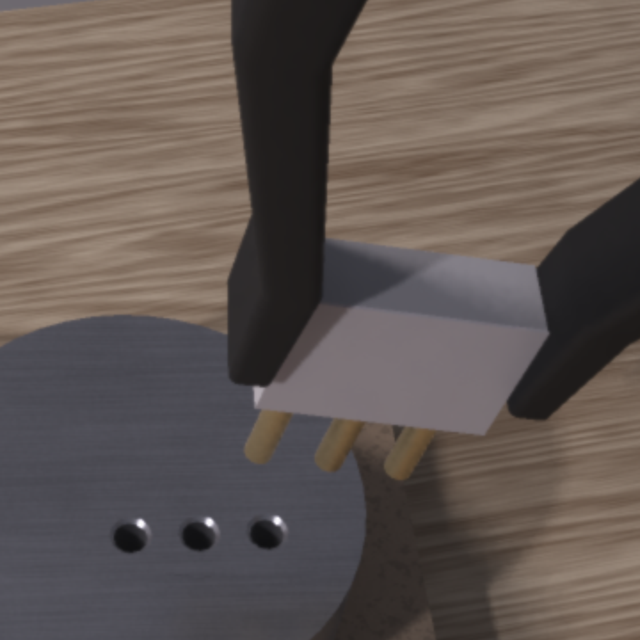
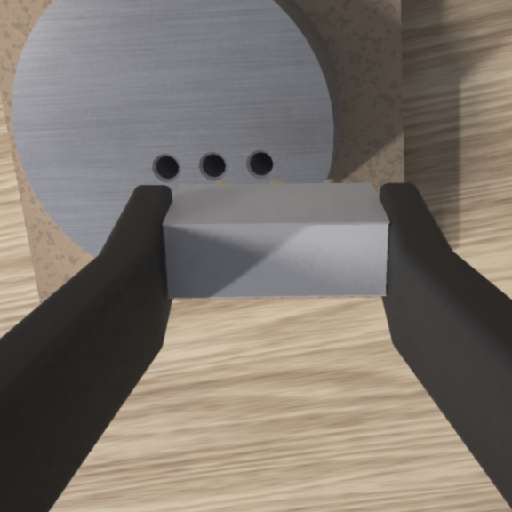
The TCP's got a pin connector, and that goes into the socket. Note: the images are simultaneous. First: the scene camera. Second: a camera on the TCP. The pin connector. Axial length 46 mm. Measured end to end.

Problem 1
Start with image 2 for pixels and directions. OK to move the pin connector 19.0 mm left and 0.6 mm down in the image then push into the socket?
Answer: Not yet. Tilt the pin connector's back end 8 degrees left, pivoting on its tip. Twist it 4 degrees counterclockwise, as seen from its back end. Then make that move, and push it straight in.
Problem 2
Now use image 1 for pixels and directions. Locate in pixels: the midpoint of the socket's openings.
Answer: (199, 533)
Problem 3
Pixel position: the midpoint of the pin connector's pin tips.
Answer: (328, 460)
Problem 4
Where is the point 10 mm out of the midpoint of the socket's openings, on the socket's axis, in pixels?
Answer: (205, 502)
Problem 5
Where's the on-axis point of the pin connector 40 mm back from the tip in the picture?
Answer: (409, 309)
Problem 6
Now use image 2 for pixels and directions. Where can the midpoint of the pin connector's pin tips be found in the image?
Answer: (276, 189)
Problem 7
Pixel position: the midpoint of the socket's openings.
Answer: (213, 166)
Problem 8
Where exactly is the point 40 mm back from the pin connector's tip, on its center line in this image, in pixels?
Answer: (276, 248)
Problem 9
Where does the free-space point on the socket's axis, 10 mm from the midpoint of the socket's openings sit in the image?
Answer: (204, 176)
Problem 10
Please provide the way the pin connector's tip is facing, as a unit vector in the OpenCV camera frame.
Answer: [-0.03, -0.35, 0.94]
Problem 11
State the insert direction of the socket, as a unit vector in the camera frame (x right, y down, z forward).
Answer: [0.11, -0.35, 0.93]
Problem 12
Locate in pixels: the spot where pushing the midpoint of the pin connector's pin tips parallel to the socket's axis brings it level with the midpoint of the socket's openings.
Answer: (289, 166)
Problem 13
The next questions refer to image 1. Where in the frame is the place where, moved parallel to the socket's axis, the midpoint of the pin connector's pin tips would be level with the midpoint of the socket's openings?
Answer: (307, 534)
